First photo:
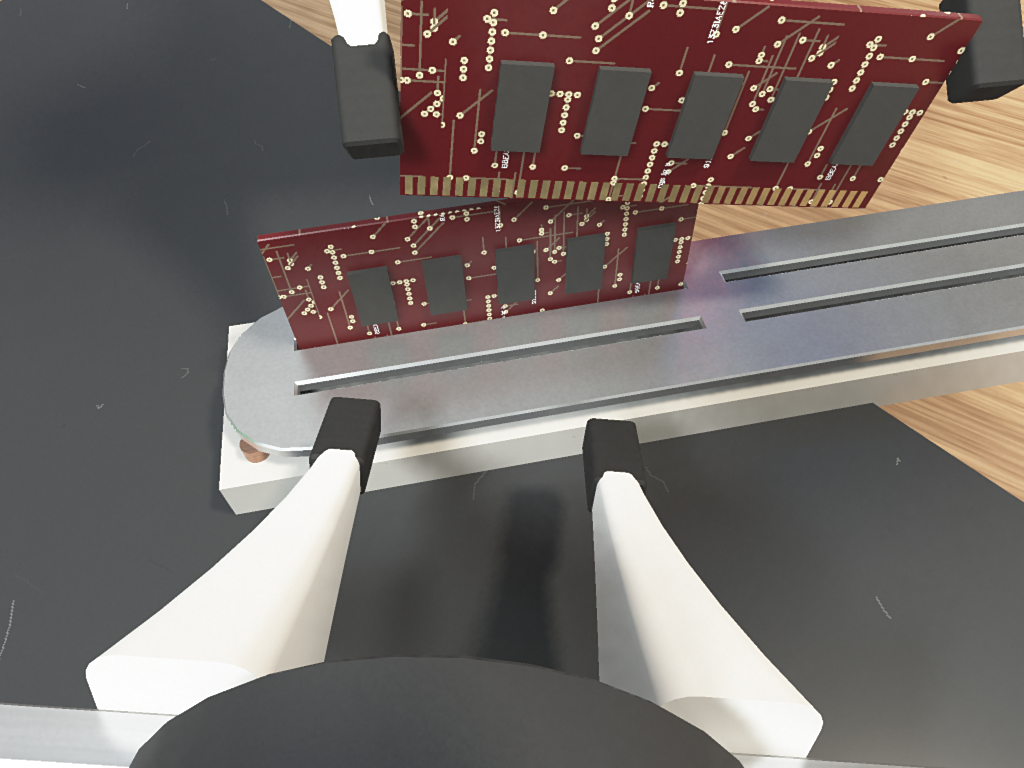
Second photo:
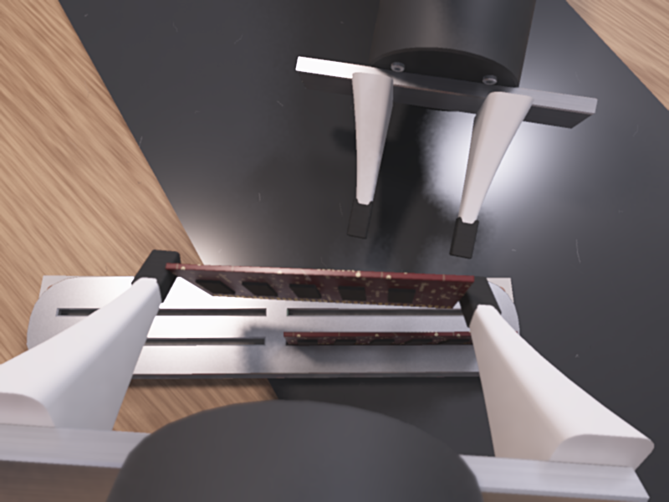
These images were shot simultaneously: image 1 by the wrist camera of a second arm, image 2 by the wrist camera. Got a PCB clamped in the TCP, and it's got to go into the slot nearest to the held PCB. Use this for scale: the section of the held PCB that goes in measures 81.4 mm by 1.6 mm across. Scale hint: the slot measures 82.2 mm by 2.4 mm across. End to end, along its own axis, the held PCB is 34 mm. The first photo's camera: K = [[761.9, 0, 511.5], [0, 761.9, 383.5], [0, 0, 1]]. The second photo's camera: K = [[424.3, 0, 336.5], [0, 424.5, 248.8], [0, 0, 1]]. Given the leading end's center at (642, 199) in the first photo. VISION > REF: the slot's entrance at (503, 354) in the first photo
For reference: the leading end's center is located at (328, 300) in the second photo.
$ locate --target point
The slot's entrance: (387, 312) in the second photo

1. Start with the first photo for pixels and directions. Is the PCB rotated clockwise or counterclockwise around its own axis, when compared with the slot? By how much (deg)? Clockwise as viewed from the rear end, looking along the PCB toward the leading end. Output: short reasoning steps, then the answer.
Across its leading end, its midline runs from (411, 192) to (853, 206)
Matched to the slot, that would run from (412, 205) to (846, 195)
So it's rolled about 4° clockwise
Final answer: 4 degrees clockwise

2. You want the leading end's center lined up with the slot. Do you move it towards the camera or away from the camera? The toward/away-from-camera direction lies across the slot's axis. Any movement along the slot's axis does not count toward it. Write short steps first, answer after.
The first photo: leading end at (642, 199), slot at (503, 354)
The second photo: leading end at (328, 300), slot at (387, 312)
Let g be the gap along the axis, d the offset away from the first photo's camera, and s the offset to the right in the first photo
s ≈ 24.6 mm
In the first photo it looks 24.5 mm out along the axis: 0.64 g + 0.76 d - 0.1 s = 24.5
In the second photo it looks -12.1 mm out along the axis: 0.23 g - 0.79 d - 0.56 s = -12.1
Solving: g = 33.2 mm, d = 7.5 mm
Final answer: towards
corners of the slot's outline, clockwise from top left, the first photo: (302, 382), (694, 318), (698, 327), (302, 392)
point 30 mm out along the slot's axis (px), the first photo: (495, 240)
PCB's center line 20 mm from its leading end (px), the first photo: (677, 93)
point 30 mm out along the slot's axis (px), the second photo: (401, 299)
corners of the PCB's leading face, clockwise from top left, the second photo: (218, 292), (446, 303), (446, 308), (217, 297)
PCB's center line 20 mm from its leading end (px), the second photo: (320, 285)
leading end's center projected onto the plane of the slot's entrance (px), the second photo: (325, 314)
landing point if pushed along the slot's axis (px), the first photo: (626, 330)
